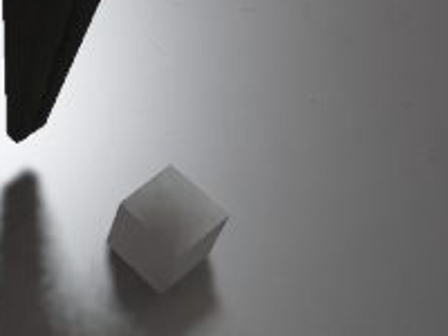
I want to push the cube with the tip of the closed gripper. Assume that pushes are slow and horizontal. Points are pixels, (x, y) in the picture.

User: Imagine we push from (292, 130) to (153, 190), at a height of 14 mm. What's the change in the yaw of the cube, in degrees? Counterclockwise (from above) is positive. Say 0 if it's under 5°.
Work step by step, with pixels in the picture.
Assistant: In the picture, it goes mostly left.
The center of mass is at (165, 228). Projected to the push's height, it's at (169, 221).
The push's line passes above the center of mass.
Pushing left, above the center of mass, turns it counterclockwise.
Answer: 39
